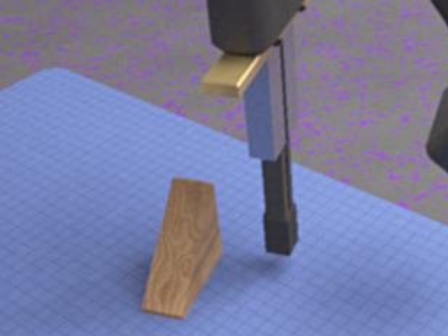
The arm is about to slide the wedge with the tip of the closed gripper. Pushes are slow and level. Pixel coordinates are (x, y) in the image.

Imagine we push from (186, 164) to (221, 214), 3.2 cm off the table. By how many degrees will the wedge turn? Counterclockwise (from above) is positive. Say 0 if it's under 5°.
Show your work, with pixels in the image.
In the image, it goes mostly down.
The center of mass is at (186, 248). Projected to the push's height, it's at (182, 224).
The push's line passes right of the center of mass.
Pushing down, right of the center of mass, turns it clockwise.
Answer: -23
